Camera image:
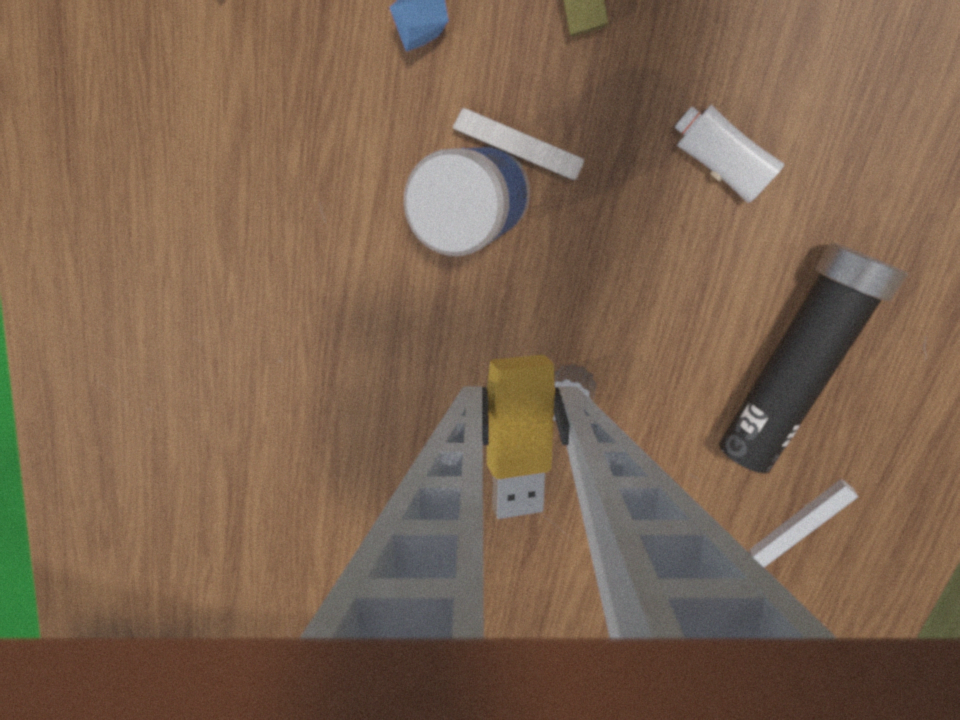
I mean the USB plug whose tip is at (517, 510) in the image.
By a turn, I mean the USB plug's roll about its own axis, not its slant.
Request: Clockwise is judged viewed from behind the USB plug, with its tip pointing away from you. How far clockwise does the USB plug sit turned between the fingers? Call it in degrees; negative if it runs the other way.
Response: -15
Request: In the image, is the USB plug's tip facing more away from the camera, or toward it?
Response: away
